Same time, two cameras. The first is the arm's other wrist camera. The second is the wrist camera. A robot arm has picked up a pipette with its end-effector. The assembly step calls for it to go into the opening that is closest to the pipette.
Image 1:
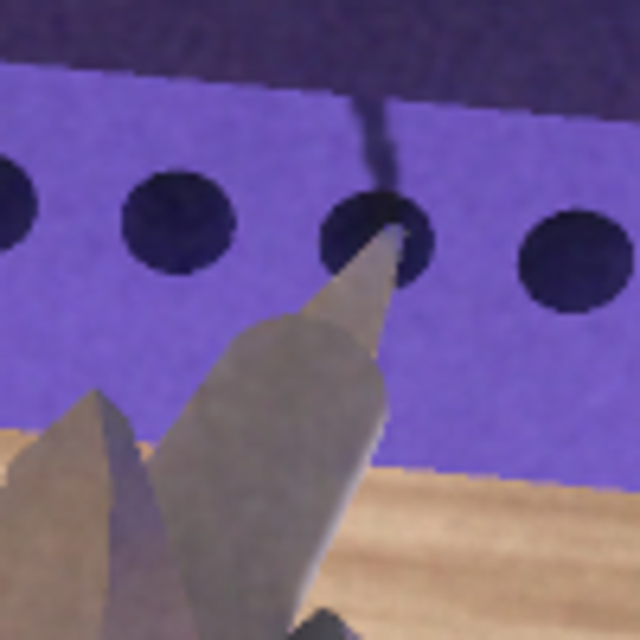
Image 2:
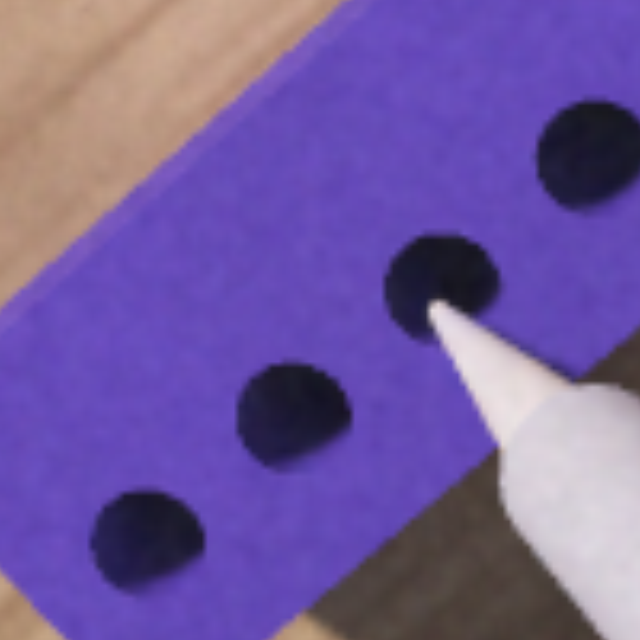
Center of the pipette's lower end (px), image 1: [394, 234]
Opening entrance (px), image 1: [376, 242]
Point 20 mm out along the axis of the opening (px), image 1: [388, 372]
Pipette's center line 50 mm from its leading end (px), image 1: [274, 441]
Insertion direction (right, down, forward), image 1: [0.07, -0.43, 0.90]
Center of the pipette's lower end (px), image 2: [439, 311]
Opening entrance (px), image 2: [442, 290]
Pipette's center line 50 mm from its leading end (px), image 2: [625, 512]
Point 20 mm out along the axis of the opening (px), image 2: [423, 359]
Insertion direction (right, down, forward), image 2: [0.00, -0.27, 0.96]
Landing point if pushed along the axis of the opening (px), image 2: [439, 310]
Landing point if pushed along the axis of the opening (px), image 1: [394, 232]
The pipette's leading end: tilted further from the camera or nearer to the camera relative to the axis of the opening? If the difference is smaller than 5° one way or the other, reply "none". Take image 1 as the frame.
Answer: Further
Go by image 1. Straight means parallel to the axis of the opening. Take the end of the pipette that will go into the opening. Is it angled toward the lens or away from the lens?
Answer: Away from the lens
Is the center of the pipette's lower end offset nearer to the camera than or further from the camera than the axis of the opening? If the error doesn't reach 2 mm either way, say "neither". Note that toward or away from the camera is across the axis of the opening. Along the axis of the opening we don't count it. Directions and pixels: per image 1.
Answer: neither
